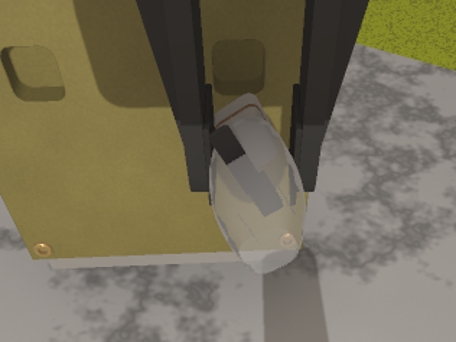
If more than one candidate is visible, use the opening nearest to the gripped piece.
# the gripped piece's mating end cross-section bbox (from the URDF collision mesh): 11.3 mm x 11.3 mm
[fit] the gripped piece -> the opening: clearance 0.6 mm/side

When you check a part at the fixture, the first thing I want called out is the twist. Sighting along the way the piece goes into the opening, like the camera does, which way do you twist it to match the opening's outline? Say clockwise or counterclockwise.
clockwise

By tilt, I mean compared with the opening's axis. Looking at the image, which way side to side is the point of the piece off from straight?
Left

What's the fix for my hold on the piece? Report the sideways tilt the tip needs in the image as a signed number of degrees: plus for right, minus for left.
4°

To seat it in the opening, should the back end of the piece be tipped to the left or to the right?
left

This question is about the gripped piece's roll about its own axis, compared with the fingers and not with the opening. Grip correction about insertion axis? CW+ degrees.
+29°

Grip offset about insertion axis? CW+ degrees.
-29°

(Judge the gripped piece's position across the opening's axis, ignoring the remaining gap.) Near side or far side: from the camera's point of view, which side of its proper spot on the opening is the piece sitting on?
Far side

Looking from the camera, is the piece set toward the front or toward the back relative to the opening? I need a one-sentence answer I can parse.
It is set toward the back.

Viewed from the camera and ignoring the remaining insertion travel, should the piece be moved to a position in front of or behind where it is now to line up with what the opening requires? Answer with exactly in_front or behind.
in_front
